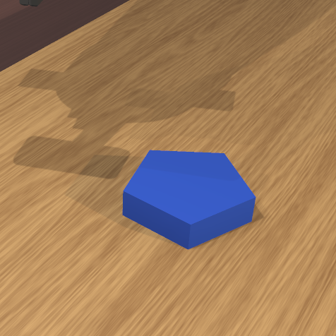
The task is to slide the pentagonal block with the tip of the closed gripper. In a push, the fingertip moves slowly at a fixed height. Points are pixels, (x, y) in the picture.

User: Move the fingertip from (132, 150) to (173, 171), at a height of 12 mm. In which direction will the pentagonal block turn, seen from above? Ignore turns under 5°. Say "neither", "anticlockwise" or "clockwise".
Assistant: clockwise
